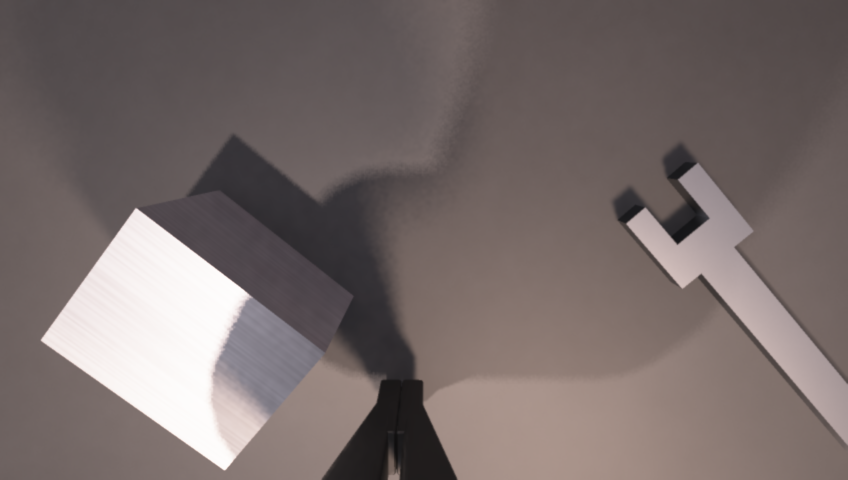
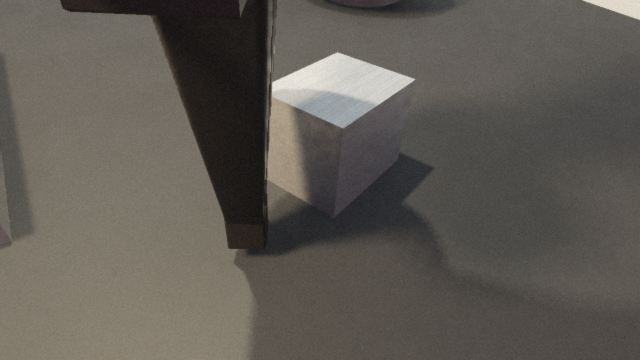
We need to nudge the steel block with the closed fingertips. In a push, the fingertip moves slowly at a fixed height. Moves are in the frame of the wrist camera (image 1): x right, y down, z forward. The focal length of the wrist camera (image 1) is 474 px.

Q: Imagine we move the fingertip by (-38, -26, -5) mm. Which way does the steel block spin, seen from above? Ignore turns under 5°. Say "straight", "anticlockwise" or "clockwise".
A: straight
